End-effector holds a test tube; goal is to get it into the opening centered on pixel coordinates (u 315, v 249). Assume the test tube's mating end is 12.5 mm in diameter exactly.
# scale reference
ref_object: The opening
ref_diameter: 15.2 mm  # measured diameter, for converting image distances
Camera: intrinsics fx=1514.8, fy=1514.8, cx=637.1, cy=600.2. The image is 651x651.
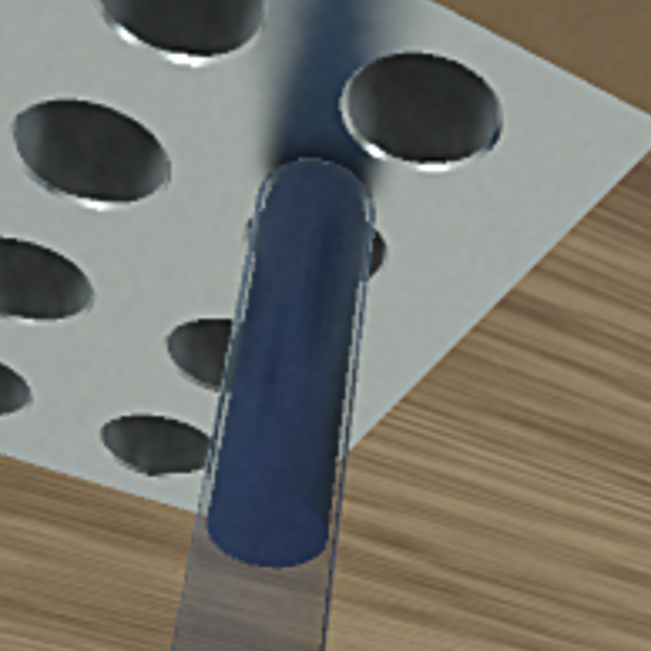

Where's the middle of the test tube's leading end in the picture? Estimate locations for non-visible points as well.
(317, 202)

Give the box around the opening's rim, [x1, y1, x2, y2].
[246, 203, 383, 292]

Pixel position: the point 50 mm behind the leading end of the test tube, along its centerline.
(261, 571)

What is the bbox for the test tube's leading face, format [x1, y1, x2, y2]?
[264, 159, 370, 244]

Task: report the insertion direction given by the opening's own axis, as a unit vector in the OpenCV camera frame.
[0.00, -0.89, 0.45]

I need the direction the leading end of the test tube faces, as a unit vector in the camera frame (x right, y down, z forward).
[-0.03, -0.80, 0.60]

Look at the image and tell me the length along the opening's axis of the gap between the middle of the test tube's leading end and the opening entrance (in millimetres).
1.1 mm

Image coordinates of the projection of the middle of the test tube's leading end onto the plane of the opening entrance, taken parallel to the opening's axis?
(318, 194)

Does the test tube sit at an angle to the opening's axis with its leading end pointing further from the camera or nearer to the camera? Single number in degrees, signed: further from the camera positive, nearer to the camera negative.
10

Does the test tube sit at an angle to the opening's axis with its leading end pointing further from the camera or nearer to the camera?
Further

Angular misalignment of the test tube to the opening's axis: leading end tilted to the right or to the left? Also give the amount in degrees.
Right, 1 degree

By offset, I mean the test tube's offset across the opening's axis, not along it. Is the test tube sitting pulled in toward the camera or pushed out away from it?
Pulled in toward the camera, 9.2 mm.

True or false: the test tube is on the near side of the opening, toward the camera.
True

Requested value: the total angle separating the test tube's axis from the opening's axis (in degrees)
10 degrees
